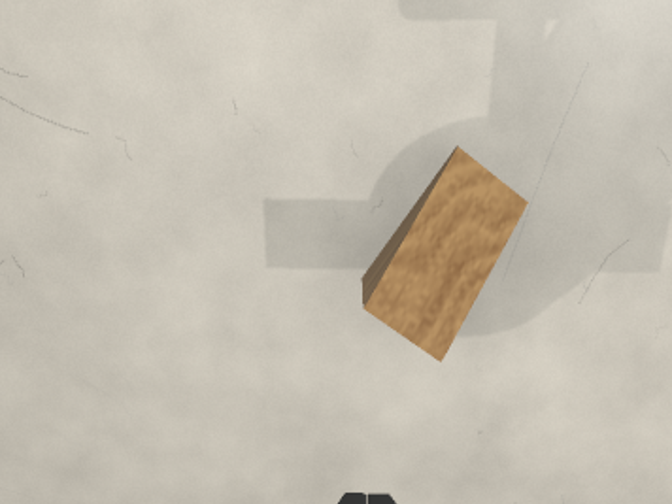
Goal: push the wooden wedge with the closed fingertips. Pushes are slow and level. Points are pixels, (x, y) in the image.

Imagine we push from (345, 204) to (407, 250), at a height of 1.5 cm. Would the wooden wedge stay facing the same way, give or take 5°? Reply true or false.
true
